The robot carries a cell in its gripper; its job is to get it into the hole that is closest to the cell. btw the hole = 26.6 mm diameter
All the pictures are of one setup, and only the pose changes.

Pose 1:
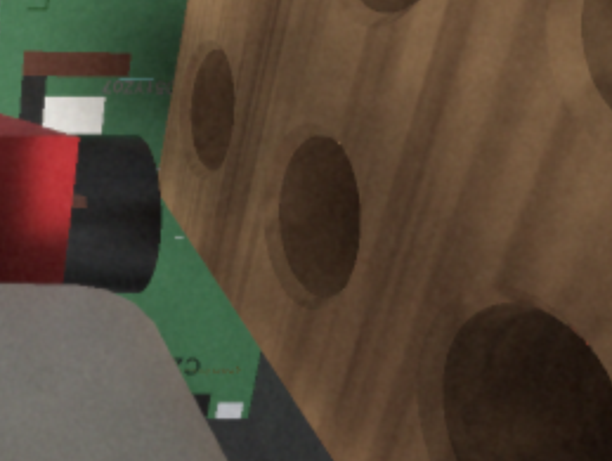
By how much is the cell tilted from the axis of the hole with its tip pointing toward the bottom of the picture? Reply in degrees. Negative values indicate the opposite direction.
0

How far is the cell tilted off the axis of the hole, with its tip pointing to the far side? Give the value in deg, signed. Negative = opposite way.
0

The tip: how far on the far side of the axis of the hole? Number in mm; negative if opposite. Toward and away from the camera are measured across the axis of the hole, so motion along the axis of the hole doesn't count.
0.0
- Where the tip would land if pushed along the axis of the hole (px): [306, 215]

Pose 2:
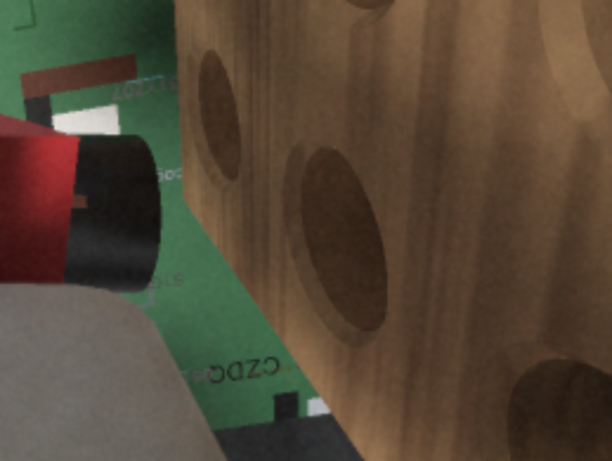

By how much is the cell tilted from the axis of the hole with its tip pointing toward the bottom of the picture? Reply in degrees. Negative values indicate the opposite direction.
10

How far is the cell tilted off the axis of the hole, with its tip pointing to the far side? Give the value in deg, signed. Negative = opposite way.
7

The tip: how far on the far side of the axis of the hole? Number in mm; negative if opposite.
13.5
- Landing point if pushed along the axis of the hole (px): [280, 189]
